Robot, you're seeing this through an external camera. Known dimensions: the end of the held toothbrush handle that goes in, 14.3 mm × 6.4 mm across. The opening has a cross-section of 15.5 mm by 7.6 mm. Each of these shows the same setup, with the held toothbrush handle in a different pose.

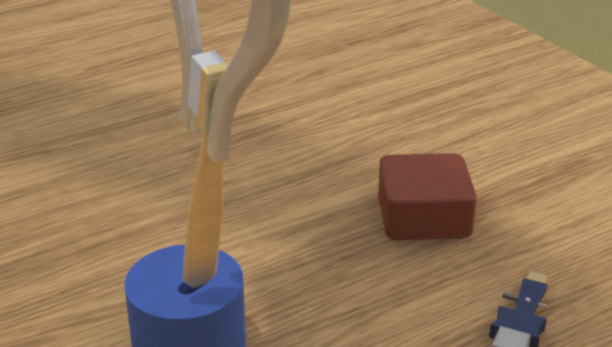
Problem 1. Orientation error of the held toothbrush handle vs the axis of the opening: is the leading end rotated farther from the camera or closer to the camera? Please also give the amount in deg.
8° farther
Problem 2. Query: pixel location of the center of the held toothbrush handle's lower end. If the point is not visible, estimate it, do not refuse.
(198, 282)
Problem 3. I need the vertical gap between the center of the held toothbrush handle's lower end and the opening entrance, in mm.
7.4

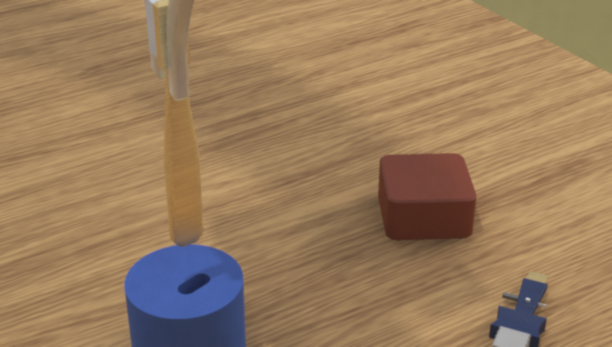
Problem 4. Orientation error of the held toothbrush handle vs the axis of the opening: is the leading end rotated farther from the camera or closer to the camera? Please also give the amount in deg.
0°
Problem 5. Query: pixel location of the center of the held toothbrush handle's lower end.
(187, 242)
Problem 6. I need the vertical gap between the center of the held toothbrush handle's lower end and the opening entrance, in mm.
19.5

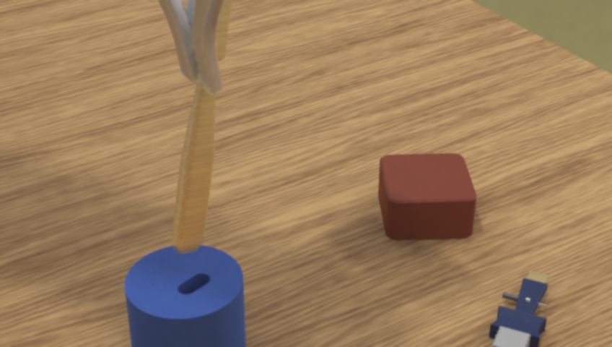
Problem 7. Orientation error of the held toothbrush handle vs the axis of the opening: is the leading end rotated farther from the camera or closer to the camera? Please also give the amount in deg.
11° closer
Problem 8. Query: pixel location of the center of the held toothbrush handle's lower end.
(186, 250)
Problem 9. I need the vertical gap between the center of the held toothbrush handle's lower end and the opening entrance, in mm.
19.0
